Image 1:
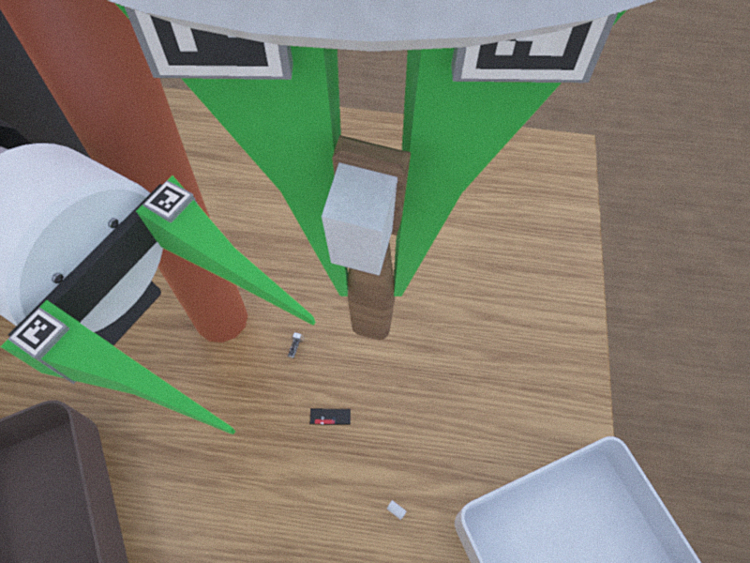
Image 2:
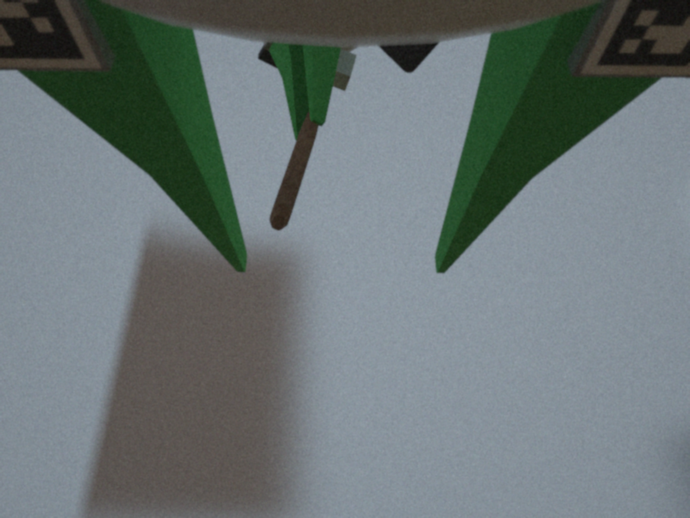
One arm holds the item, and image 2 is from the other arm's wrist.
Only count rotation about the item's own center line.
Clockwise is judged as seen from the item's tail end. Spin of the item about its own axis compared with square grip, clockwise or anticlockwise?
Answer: Clockwise
